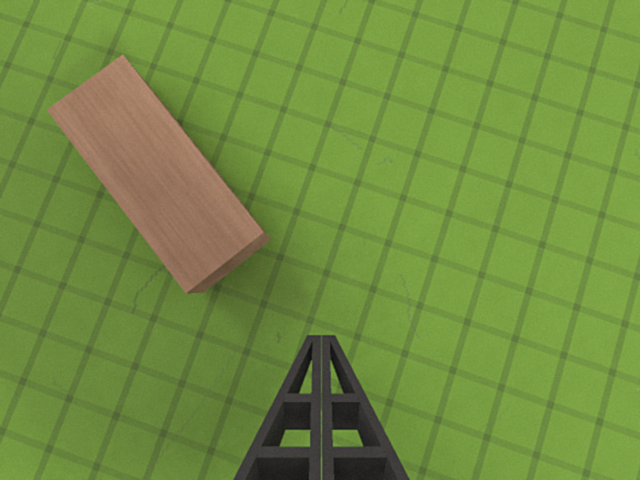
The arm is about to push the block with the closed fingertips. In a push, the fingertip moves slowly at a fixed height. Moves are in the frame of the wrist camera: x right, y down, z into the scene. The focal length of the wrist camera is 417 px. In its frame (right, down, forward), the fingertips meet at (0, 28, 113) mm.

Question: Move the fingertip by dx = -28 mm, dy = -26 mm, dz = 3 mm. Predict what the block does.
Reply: It slides along with almost no turn.

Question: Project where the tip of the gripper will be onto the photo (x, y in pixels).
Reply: (221, 245)

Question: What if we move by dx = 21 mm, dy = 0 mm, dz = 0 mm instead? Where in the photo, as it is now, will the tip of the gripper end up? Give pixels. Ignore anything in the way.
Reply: (398, 342)
